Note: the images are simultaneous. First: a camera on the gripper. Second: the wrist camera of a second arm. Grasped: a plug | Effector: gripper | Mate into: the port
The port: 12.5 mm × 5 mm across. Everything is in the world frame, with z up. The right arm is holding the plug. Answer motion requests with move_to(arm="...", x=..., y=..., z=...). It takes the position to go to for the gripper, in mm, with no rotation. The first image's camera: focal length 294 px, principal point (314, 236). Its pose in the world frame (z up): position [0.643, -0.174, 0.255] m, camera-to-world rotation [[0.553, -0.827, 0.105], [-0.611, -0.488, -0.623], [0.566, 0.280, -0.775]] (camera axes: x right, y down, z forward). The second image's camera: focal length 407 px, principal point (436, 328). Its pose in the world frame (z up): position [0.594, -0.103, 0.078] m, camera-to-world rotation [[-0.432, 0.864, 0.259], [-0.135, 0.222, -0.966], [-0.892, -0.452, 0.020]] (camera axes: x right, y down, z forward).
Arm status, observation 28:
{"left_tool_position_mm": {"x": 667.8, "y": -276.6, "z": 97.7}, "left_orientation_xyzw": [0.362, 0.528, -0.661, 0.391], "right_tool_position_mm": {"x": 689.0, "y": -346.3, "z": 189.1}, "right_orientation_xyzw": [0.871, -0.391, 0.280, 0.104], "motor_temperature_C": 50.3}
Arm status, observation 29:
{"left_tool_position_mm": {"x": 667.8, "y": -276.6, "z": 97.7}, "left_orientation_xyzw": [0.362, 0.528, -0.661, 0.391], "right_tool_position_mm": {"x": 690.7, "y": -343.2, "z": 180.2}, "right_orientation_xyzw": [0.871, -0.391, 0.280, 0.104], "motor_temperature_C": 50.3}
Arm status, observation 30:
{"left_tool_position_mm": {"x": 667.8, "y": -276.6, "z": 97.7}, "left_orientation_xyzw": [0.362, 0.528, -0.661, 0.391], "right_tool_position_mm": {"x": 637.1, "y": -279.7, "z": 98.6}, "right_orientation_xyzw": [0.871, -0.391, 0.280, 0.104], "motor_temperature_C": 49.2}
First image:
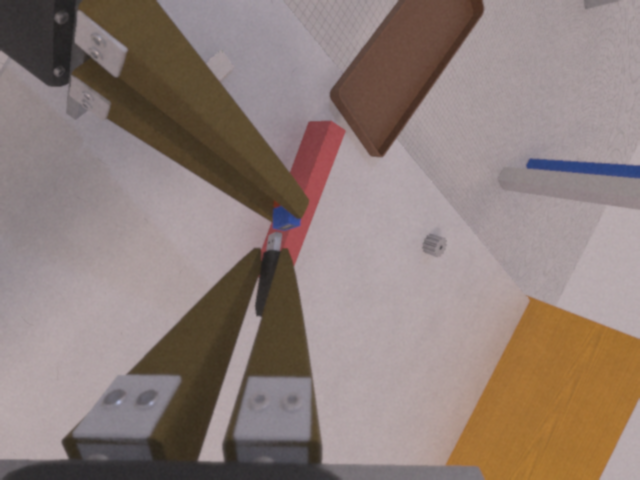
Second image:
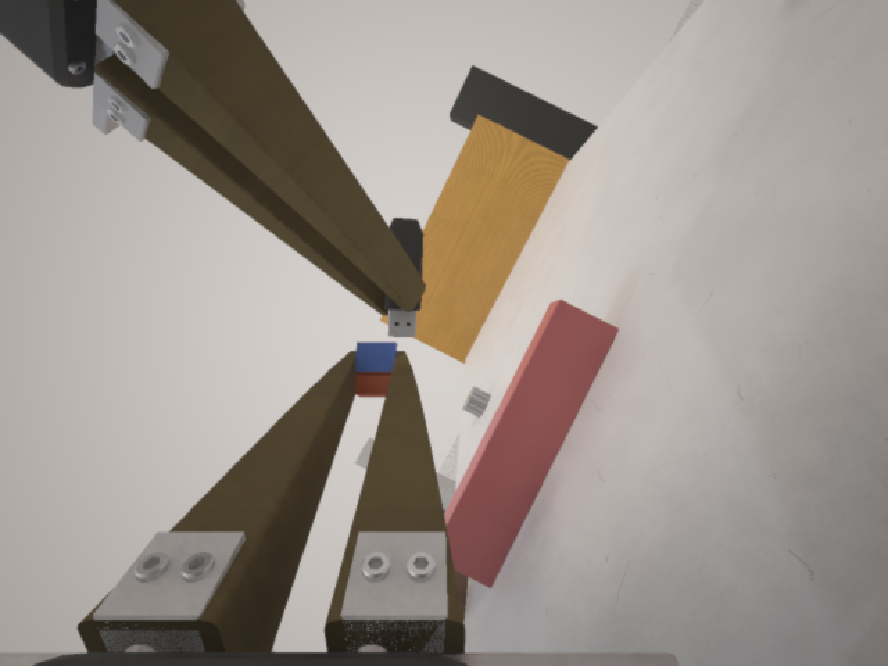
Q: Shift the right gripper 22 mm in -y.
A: move_to(arm="right", x=637.1, y=-301.7, z=98.6)
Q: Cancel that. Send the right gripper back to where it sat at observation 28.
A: move_to(arm="right", x=689.0, y=-346.3, z=189.1)
